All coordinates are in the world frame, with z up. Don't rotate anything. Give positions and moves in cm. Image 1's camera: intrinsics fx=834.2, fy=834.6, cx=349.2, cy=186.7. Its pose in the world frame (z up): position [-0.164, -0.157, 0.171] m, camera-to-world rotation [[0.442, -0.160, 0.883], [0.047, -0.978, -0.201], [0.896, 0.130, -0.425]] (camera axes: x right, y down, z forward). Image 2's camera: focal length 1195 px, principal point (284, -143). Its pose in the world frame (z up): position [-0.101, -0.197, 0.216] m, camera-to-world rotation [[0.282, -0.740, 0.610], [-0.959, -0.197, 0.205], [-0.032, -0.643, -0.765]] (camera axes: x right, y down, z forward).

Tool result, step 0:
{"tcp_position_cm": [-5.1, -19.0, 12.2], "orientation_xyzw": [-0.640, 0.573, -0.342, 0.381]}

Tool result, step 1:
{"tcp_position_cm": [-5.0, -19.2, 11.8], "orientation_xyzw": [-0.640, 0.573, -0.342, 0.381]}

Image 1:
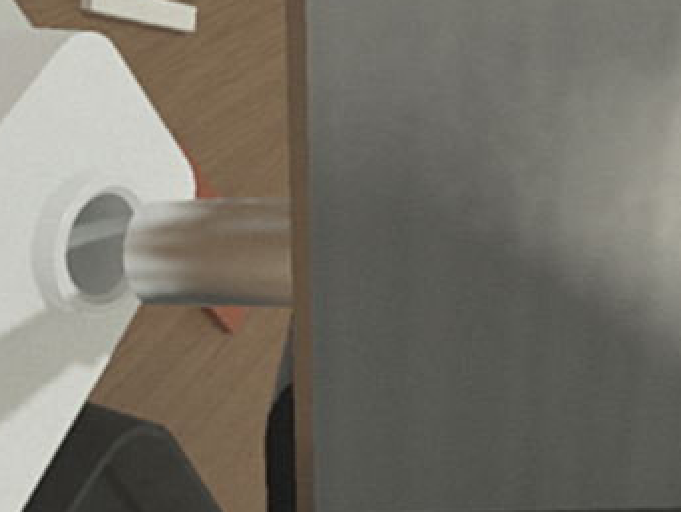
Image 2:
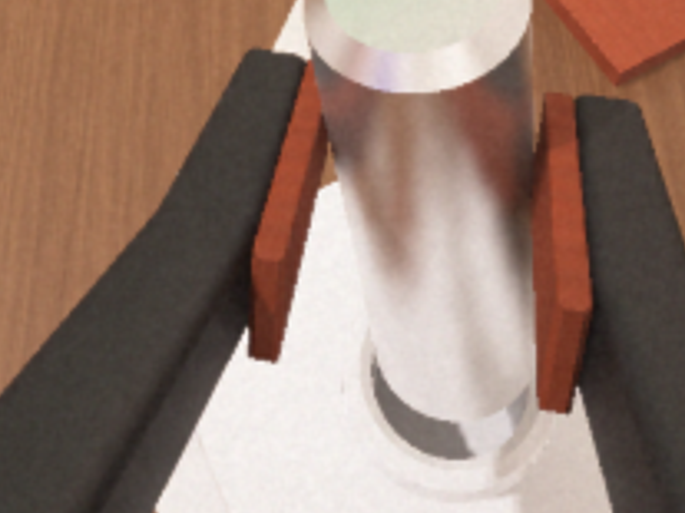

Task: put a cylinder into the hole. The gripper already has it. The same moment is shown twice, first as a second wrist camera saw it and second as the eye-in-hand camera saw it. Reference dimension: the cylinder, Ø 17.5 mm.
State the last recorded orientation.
[-0.640, 0.573, -0.342, 0.381]

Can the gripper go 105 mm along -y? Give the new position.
[-5.0, -29.7, 11.8]

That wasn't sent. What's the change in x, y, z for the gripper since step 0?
[0.1, -0.2, -0.4]

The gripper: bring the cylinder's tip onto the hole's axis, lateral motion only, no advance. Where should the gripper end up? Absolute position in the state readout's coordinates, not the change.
[-5.0, -19.2, 11.8]
